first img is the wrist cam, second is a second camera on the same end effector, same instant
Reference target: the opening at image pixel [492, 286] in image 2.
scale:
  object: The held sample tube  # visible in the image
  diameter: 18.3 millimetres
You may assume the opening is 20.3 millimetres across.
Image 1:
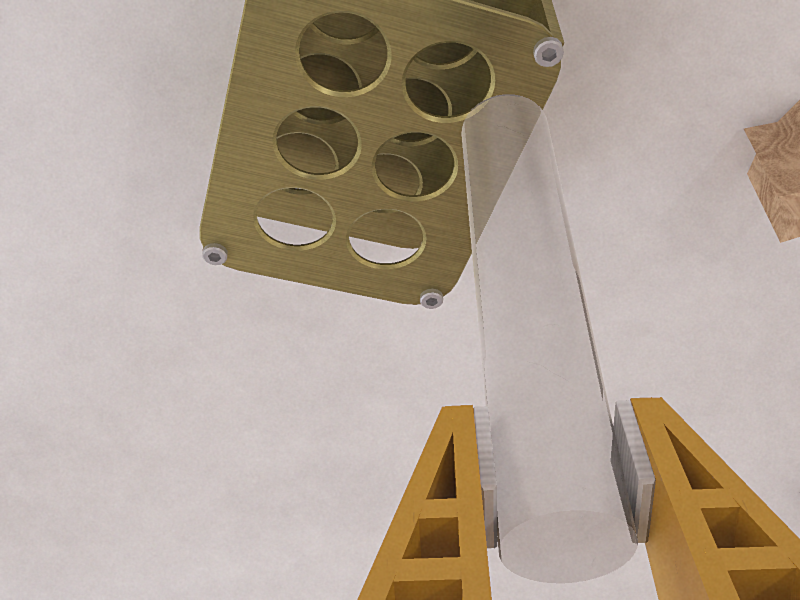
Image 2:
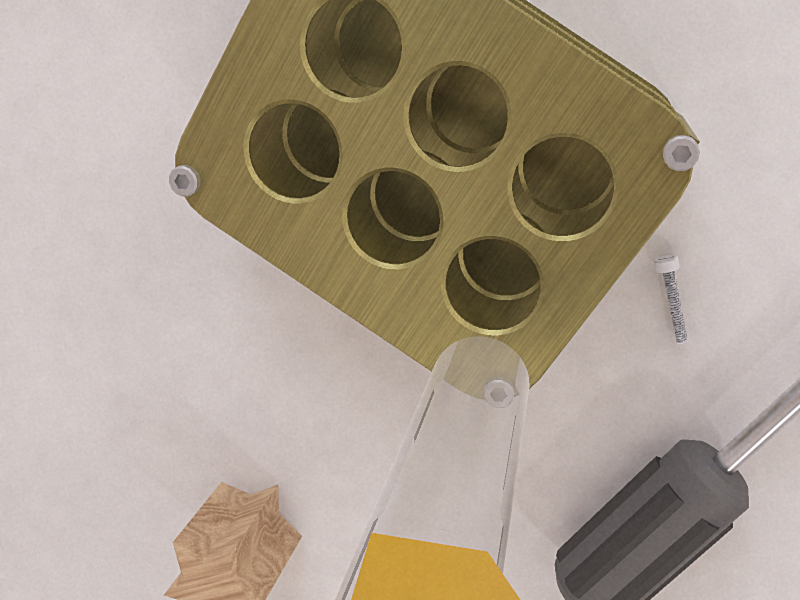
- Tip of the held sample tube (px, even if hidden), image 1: [504, 129]
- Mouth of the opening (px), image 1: [448, 83]
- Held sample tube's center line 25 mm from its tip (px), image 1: [515, 202]
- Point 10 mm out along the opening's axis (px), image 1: [451, 107]
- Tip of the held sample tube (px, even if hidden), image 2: [480, 380]
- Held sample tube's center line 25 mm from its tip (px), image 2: [464, 437]
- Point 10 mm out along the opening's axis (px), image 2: [486, 301]
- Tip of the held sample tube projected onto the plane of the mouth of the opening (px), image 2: [496, 335]
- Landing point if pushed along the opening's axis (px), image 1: [493, 67]
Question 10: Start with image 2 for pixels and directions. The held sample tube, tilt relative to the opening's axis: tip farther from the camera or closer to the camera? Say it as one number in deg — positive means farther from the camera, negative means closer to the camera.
1
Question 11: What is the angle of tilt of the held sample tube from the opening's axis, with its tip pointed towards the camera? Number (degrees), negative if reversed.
-1
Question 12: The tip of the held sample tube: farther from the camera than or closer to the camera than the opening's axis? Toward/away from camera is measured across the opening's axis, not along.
Farther
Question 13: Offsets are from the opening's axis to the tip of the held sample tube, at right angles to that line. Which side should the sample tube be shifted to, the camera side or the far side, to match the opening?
The camera side, 10.1 mm.
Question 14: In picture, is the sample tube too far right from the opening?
Yes
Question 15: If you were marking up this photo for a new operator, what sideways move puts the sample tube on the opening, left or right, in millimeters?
Left, 4.4 mm
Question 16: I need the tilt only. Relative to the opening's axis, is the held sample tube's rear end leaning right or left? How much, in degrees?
1° right
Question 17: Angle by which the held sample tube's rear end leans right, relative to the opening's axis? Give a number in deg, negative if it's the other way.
1
